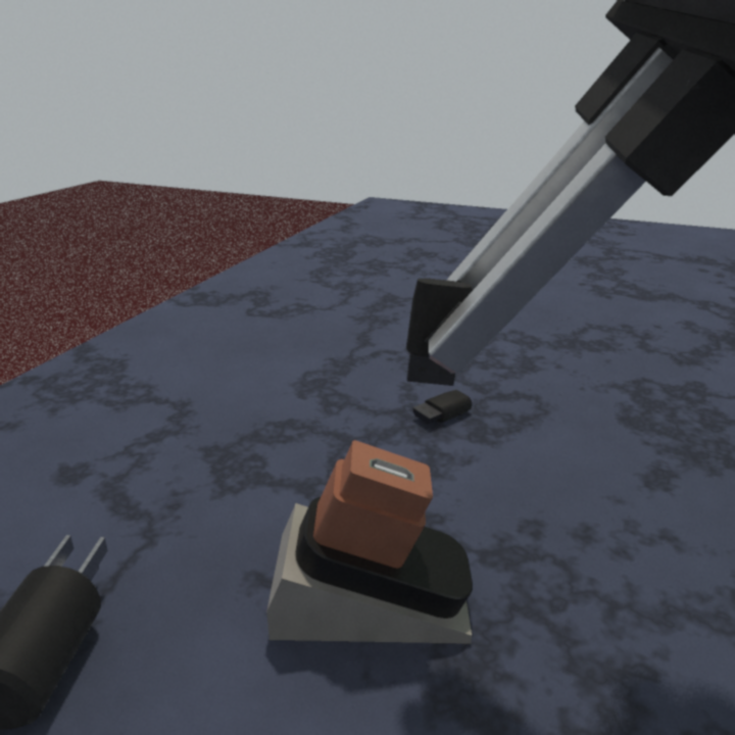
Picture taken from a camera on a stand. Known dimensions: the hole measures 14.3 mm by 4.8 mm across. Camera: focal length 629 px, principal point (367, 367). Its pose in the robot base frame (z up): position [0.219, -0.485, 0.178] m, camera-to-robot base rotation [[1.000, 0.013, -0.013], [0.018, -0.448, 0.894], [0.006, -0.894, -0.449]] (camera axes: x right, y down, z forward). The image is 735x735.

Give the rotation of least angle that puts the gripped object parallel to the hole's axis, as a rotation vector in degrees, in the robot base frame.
[8, 15, -3]
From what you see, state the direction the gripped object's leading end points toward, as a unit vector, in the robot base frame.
[-0.10, -0.15, -0.98]
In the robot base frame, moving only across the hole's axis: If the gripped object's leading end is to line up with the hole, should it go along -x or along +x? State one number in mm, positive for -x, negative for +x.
-1.7
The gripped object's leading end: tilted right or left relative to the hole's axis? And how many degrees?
Right, 17.0 degrees
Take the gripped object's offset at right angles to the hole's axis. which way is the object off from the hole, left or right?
left
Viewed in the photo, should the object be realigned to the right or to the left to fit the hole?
Right
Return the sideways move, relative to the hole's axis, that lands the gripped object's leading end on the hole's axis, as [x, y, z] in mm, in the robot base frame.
[1.7, 0.0, -0.6]
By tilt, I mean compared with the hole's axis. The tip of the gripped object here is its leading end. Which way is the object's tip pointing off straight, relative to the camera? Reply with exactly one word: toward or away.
toward
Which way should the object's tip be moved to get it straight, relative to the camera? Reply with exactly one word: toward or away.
away
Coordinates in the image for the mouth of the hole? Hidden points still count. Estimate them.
(391, 468)
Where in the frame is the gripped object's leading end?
(429, 381)
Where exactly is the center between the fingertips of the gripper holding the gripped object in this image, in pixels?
(439, 338)
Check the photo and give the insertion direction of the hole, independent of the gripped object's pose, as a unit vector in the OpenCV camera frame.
[-0.37, 0.83, 0.42]
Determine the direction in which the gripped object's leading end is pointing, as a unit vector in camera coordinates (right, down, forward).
[-0.11, 0.94, 0.31]
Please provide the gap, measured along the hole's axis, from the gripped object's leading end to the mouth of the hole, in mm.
33.9 mm
